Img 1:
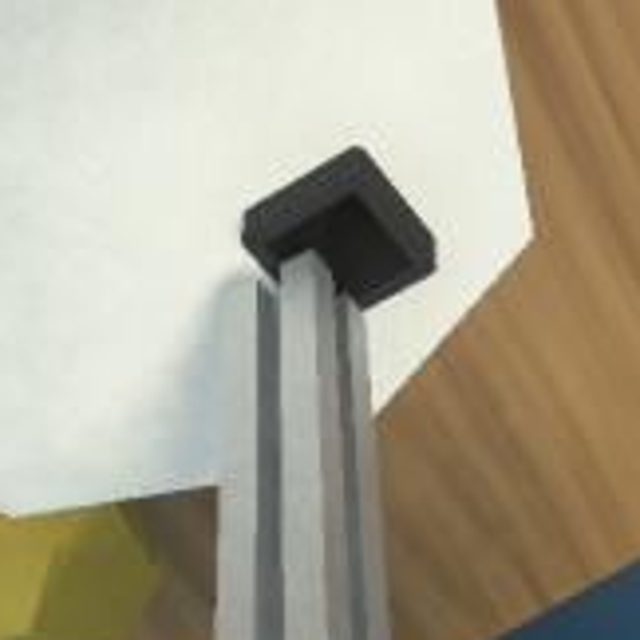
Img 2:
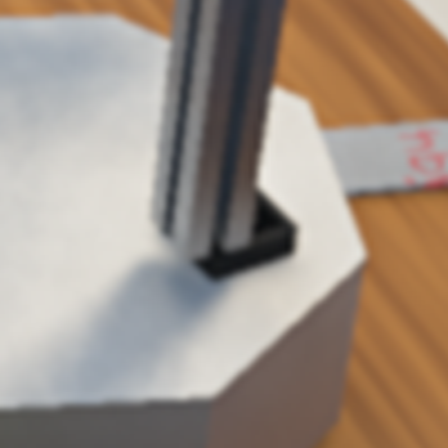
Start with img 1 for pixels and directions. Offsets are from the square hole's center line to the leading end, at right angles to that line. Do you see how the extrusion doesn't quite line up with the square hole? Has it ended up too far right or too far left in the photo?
It's ended up too far left.
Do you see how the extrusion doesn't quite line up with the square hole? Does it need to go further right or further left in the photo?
It needs to go further right.
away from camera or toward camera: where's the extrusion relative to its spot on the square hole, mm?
away from camera, 5.6 mm
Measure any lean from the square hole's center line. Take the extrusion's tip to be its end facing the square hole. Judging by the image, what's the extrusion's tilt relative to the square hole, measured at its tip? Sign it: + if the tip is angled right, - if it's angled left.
-2°
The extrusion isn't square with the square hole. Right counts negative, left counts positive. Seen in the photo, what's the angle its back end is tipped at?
-2°
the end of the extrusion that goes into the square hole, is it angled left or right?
left
